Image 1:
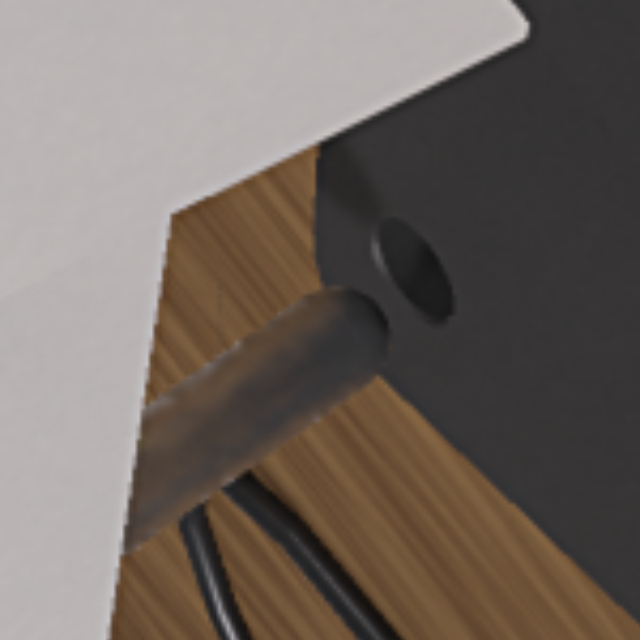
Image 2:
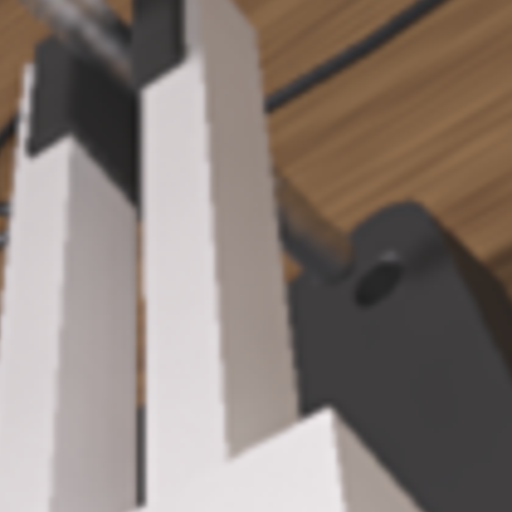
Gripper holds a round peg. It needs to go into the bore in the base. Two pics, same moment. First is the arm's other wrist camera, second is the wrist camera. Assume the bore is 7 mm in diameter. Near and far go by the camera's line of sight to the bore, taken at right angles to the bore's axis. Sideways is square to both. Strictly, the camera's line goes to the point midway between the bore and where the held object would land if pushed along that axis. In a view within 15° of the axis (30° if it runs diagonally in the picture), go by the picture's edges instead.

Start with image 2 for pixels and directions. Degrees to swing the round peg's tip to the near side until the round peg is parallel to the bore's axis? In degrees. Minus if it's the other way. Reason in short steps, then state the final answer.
If it were straight, the round peg would be seen about 58° from end-on
It's seen about 61° from end-on
Its tail end leans 61 - 58 = 3° to the far side, so its tip points to the near side
So: -3
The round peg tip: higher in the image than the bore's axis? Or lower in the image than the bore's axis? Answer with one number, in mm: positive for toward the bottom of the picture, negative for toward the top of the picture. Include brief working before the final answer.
Tip at [346, 274], bore at [377, 280]
Gap along the axis ≈ 4.3 mm
Pushed straight in, it lands at [369, 295]
Its miss has a component of 17.0 px toward the bottom of the picture
Scale that way ≈ 8.5 px/mm
Offset = 17.0 / 8.5 = 2.0 mm
So: 2.0
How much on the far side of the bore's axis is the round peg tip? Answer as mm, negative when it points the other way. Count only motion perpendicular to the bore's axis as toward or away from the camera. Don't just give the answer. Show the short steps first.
Image 2: tip at [346, 274], bore at [377, 280]
Image 1: tip at [376, 312], bore at [412, 271]
Let g be the gap along the axis, d the offset away from image 2's camera, and s the offset downward in image 2
s ≈ 2.0 mm
In image 2 it looks 3.2 mm out along the axis: 0.84 g + 0.54 d = 3.2
In image 1 it looks 0.9 mm across the axis (down is positive): 0.68 d + 0.73 s = 0.9
Solving: g = 4.3 mm, d = -0.8 mm
So: -0.8
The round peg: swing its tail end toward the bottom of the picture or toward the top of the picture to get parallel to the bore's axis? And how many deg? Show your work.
Tip at [346, 274]
30 mm back along its center line: [173, 108]
If it were straight, that would be at [174, 114]
The difference has a component of 4.2 px toward the top of the picture
At about 9.03 px/mm, that's 4.2 / 9.03 = 0.5 mm
Its tail end leans asin(0.5 / 30) = 1° that way, so its tip points toward the bottom of the picture
So: Down, 1°
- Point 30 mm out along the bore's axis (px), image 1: [13, 536]
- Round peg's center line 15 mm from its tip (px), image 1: [177, 451]
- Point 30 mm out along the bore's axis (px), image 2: [209, 122]
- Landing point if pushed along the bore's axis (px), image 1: [432, 275]
